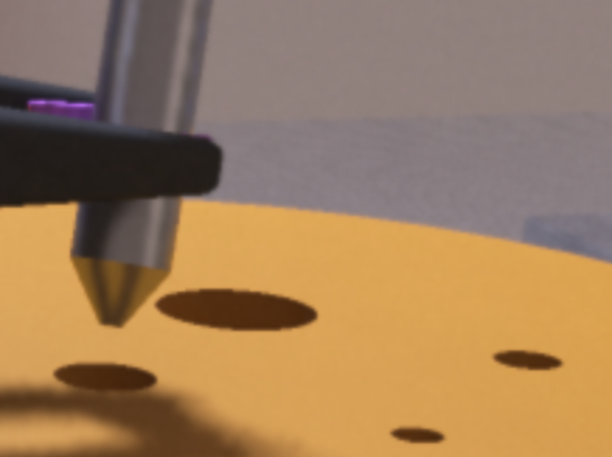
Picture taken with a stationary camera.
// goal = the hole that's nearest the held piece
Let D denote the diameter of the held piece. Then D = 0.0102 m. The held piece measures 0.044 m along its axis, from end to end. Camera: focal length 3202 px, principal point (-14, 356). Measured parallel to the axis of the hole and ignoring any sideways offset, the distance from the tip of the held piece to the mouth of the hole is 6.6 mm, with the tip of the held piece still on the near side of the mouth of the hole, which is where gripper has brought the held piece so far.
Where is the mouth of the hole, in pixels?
(105, 376)
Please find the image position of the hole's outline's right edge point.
(157, 380)
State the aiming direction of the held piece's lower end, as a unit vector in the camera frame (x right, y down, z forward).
[-0.15, 0.99, -0.03]
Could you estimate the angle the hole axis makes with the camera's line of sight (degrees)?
74.2 deg
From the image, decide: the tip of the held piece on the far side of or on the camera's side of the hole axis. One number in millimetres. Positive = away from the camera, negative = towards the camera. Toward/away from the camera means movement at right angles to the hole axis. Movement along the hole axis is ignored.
-5
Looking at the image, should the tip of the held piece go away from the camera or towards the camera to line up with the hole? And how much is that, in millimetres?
Away, 5 mm
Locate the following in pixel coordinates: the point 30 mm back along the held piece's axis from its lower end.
(157, 27)
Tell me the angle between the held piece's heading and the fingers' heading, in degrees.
96.4 deg
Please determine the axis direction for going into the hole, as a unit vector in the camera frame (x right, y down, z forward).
[-0.05, 0.96, 0.27]
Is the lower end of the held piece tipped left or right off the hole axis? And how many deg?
Left, 5.2 deg
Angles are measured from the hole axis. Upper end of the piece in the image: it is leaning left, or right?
right
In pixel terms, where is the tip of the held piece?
(110, 326)
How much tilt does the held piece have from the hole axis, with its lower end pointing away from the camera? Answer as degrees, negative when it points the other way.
-17.2
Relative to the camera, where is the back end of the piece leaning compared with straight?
Away from the camera
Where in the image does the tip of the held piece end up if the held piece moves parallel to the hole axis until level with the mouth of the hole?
(106, 390)
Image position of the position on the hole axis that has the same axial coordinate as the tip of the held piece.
(109, 313)
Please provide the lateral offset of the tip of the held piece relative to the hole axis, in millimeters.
5 mm
